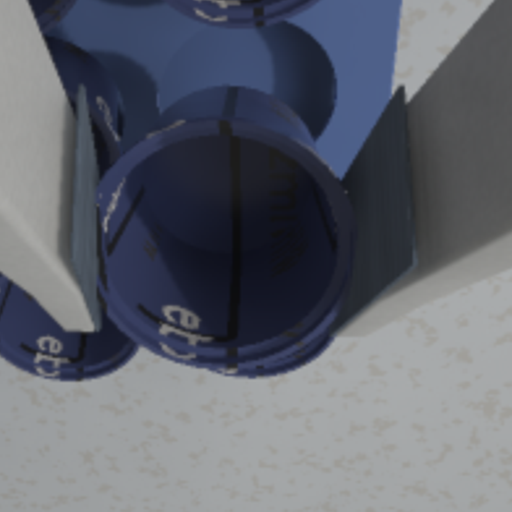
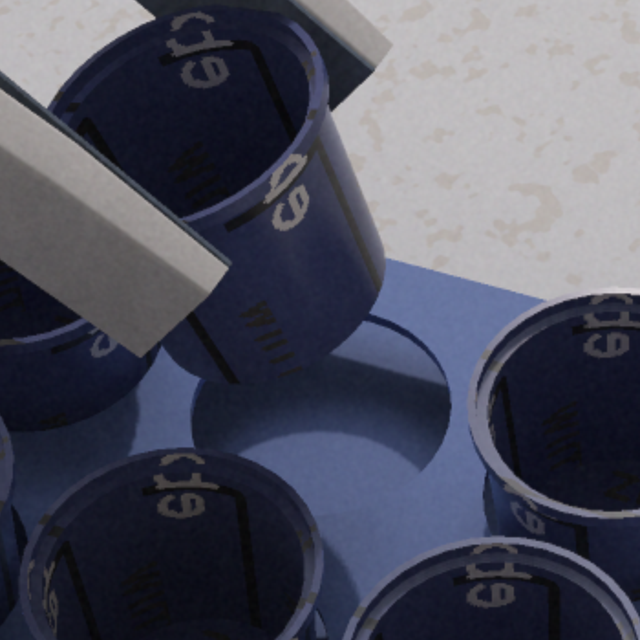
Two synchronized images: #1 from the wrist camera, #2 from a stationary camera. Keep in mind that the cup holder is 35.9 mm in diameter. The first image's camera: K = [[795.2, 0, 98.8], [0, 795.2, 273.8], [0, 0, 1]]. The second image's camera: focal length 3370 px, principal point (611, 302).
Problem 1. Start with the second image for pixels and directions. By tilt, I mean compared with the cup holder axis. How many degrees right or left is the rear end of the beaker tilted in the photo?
14.2° left.

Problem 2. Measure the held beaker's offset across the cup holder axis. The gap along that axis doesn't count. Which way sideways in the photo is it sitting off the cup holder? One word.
left

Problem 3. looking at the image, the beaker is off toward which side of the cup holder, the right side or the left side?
the left side

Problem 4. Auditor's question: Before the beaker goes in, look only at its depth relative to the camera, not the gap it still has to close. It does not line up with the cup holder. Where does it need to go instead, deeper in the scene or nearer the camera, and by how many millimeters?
Deeper in the scene, 3.0 mm

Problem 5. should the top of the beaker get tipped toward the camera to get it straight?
yes
